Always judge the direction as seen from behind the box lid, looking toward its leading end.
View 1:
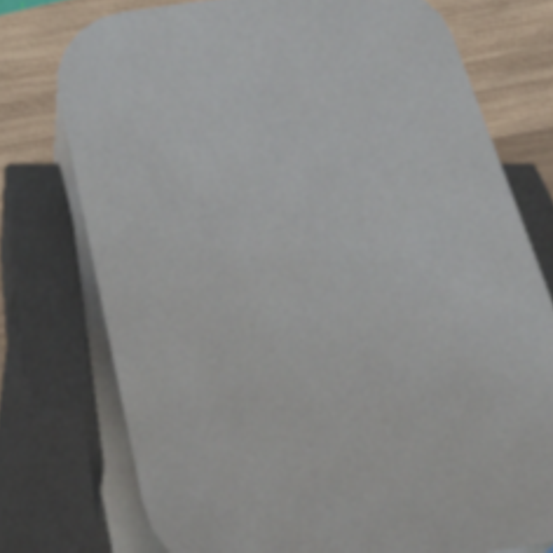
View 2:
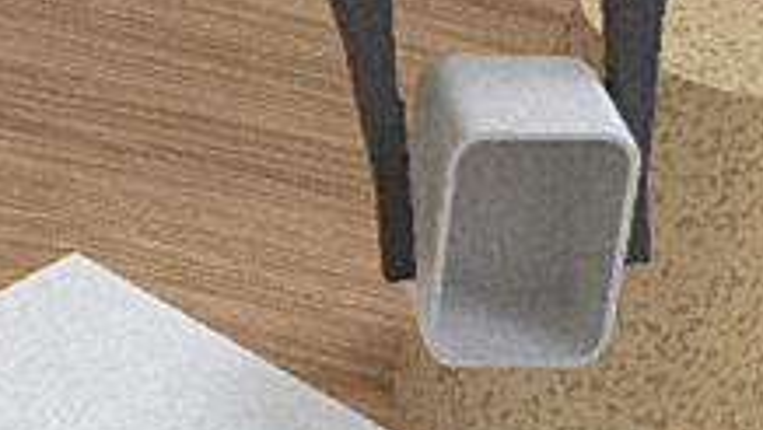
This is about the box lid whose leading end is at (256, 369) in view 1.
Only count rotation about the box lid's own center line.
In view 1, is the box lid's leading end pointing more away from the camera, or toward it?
Away
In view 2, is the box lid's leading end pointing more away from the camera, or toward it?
Toward
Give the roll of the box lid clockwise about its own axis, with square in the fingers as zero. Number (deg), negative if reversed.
-7
